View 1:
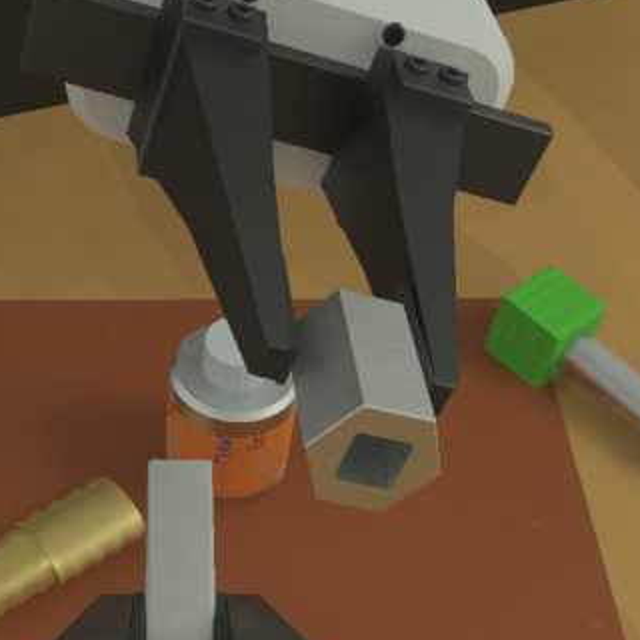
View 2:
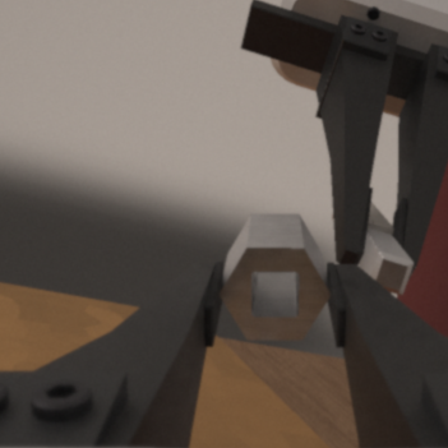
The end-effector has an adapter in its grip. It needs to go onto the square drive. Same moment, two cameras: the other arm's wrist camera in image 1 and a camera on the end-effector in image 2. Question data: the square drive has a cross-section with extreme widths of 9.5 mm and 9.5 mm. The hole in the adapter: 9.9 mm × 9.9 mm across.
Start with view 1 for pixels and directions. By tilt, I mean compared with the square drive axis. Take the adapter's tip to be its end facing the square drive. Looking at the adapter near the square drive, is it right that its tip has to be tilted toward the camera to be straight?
No
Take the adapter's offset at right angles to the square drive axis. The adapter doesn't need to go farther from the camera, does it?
No, it doesn't.
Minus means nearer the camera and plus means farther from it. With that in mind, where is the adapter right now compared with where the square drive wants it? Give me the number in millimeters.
+6 mm
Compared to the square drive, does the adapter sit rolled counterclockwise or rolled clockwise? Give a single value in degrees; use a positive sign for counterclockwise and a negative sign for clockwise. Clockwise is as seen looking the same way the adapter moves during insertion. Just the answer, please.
17
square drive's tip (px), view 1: (180, 475)
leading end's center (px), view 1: (373, 461)
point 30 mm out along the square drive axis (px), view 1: (180, 344)
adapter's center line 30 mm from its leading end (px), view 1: (348, 345)
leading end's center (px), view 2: (275, 253)
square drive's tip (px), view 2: (391, 274)
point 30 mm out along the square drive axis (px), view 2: (411, 307)
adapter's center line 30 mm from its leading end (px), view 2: (275, 294)
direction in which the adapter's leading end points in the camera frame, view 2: [0.00, -0.27, 0.96]
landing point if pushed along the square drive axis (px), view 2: (275, 249)
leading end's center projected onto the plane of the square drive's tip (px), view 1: (376, 486)
